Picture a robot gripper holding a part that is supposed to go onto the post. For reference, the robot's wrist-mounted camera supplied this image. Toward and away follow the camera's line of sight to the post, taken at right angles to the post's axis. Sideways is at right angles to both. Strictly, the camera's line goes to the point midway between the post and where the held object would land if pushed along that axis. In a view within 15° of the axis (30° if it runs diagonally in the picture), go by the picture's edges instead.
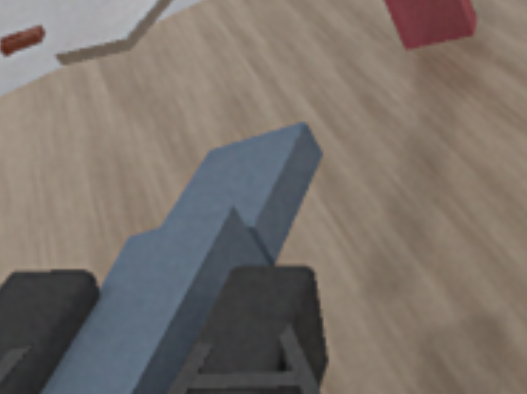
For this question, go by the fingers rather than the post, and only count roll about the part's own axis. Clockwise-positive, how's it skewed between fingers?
-18.2°
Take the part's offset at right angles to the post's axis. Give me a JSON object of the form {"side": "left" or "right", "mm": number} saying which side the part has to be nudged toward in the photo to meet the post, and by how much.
{"side": "left", "mm": 27.8}
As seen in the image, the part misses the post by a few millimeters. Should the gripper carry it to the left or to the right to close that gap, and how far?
To the left, 27.8 mm
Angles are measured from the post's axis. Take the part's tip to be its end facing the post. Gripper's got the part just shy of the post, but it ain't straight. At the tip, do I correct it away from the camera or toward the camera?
Toward
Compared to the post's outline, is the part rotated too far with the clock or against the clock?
against
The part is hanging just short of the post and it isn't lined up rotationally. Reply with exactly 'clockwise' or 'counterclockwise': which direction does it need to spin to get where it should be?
clockwise
